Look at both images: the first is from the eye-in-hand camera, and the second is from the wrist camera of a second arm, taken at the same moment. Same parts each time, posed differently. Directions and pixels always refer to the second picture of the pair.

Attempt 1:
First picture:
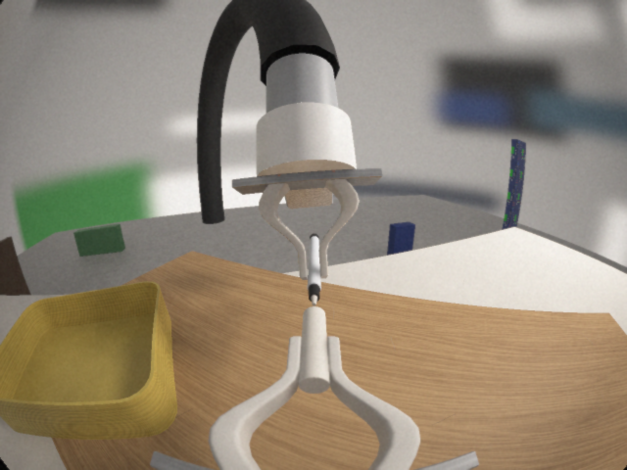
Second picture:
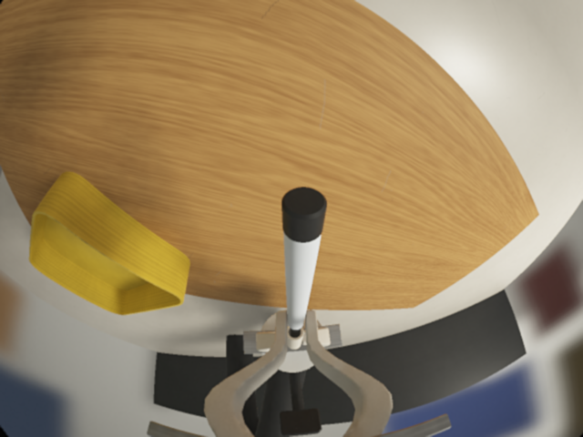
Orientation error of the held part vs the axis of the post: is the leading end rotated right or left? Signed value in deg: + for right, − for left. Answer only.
0.0
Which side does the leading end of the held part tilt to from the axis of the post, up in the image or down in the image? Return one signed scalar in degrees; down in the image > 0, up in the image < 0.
0.0
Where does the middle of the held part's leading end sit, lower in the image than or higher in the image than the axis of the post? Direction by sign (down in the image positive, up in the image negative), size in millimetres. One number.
0.0
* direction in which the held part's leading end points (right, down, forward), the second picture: [0.01, -0.66, -0.75]

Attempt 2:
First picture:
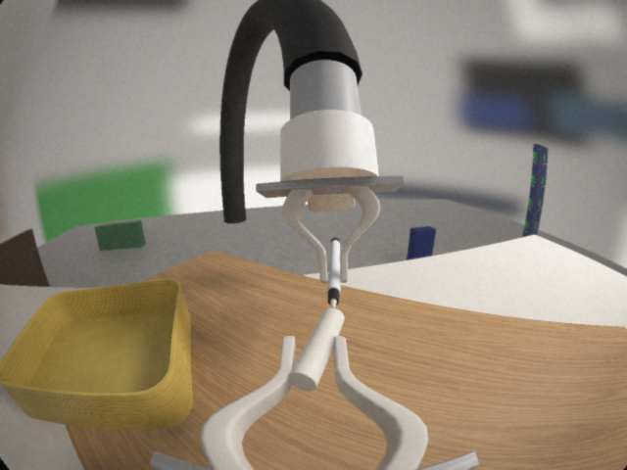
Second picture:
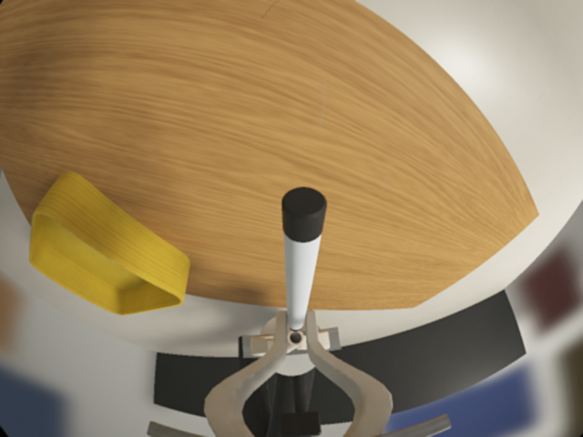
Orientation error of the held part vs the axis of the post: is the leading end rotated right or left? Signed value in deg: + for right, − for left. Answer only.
13.8
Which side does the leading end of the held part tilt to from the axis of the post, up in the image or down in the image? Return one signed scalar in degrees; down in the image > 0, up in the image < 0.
-2.0
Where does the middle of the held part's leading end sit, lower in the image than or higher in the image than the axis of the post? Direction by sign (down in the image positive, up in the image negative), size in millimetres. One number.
3.4
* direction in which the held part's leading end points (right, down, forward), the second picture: [0.25, -0.67, -0.70]

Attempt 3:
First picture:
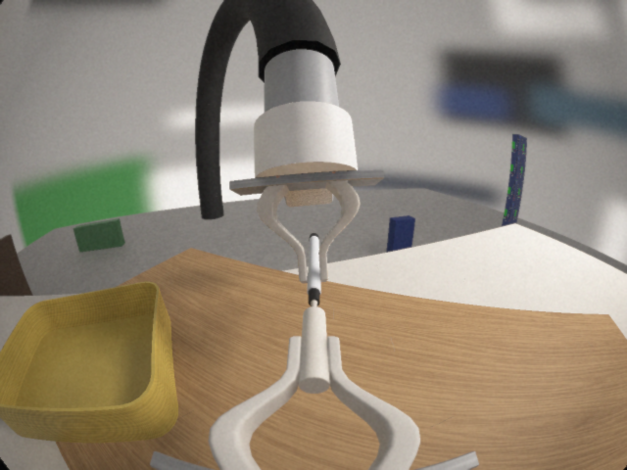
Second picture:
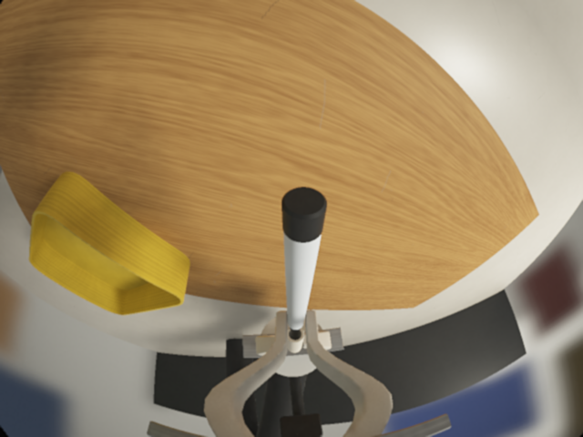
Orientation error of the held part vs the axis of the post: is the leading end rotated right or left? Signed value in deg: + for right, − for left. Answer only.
-0.1
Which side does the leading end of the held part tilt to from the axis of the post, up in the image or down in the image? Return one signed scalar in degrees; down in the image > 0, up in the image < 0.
-1.7
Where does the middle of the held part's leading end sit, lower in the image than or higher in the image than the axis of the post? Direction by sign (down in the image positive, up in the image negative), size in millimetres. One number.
1.9
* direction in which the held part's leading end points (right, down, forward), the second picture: [0.01, -0.69, -0.73]
